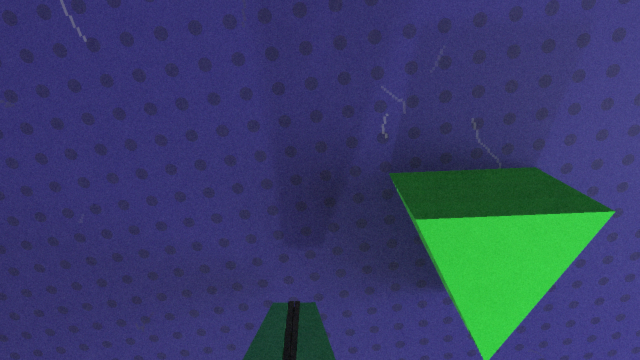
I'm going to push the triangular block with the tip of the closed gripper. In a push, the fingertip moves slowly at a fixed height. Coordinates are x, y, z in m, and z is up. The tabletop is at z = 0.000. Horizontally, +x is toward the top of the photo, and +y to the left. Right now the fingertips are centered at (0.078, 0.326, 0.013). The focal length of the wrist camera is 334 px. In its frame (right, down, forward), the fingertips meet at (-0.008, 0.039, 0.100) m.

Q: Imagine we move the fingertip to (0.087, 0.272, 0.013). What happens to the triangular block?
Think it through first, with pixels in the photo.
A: The push goes from (294, 311) to (482, 286).
In the photo, it goes mostly right.
The center of mass is at (476, 239).
The push's line passes below the center of mass.
Pushing right, below the center of mass, turns it counterclockwise.
Answer: It slides, and turns counterclockwise by about 40° (seen from above).

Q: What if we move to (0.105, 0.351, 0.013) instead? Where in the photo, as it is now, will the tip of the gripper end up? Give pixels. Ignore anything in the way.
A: (199, 234)
